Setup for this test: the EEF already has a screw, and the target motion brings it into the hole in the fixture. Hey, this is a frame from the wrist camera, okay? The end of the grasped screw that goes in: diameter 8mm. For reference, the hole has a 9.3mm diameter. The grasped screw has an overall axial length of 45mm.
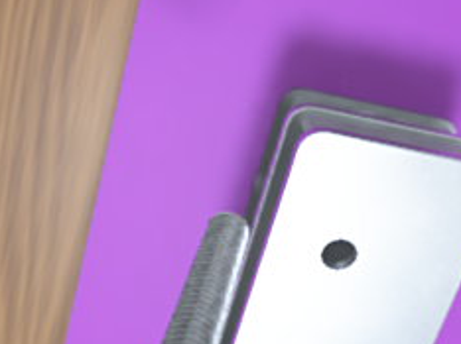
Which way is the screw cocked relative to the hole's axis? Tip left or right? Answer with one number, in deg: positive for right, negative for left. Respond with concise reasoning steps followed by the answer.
Tip at (228, 228)
20 mm back along its center line: (203, 301)
If it were straight, that would be at (239, 299)
The difference has a component of 35.7 px left
At about 6.29 px/mm, that's 35.7 / 6.29 = 5.7 mm
Its rear end leans asin(5.7 / 20) = 17° that way, so its tip points right
Answer: 17

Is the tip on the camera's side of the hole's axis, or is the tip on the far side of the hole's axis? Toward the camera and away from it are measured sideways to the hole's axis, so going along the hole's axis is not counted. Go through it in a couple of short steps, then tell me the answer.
Tip at (228, 228), hole at (338, 254)
Gap along the axis ≈ 28.7 mm
Pushed straight in, it lands at (217, 158)
Its miss has a component of 125.8 px towards the camera
Scale that way ≈ 3.73 px/mm
Offset = 125.8 / 3.73 = 33.7 mm
Answer: camera's side

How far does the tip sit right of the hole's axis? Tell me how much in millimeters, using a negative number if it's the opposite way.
-20.3
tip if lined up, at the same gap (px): (374, 340)
